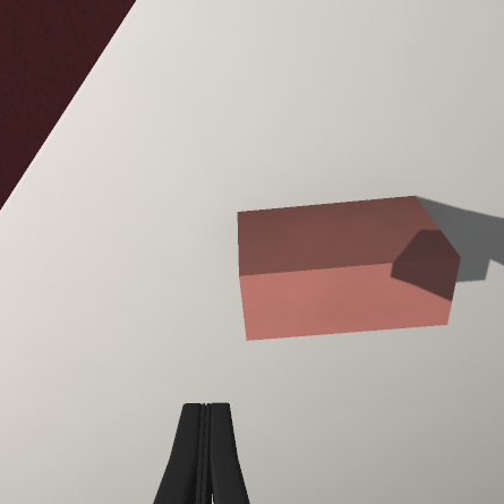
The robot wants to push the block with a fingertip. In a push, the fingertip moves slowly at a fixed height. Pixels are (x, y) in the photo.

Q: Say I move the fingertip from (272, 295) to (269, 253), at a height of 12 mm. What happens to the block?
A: It slides, and turns clockwise by about 25° (seen from above).
